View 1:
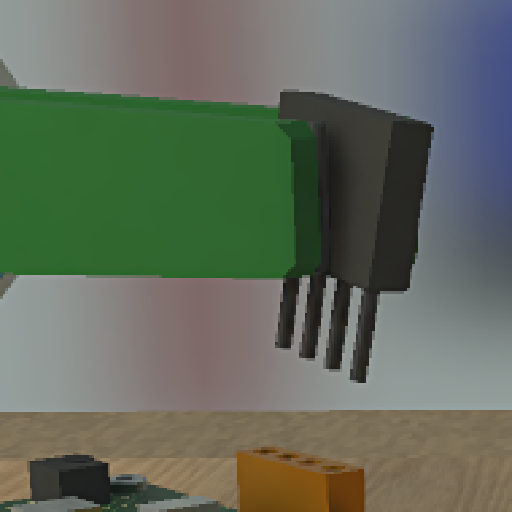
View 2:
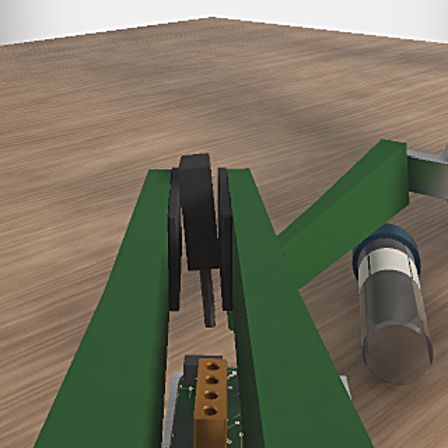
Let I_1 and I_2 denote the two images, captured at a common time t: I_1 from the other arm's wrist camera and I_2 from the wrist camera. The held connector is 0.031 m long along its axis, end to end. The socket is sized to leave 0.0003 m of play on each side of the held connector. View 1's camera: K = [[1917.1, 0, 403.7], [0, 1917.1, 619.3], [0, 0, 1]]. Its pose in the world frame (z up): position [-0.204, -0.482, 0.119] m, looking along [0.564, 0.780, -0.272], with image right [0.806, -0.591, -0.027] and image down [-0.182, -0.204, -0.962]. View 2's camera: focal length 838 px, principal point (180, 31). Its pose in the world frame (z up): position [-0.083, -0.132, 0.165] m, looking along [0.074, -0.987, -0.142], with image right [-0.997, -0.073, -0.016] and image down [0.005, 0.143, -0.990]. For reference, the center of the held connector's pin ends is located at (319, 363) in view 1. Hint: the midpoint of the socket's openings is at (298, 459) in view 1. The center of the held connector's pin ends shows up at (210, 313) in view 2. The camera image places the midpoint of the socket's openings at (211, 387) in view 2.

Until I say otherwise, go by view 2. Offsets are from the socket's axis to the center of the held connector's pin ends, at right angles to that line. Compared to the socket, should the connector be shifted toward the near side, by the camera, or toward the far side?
Toward the near side, 5.2 mm.
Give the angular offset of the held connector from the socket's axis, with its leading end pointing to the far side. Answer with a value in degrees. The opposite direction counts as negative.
-10
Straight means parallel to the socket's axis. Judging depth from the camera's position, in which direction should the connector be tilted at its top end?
Toward the camera's position
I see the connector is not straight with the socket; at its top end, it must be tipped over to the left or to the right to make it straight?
It must be tipped to the right.
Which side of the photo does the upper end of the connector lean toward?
The left.
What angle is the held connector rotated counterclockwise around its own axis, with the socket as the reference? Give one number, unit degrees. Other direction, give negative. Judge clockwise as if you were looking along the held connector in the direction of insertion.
3
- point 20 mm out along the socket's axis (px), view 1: (291, 298)
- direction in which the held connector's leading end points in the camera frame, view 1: [-0.15, 0.93, 0.34]
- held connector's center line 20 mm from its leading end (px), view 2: (199, 212)
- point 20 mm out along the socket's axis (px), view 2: (210, 289)
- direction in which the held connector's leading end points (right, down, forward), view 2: [0.10, 0.99, -0.03]
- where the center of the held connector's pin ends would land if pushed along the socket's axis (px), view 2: (210, 372)
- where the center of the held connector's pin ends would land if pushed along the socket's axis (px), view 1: (323, 464)
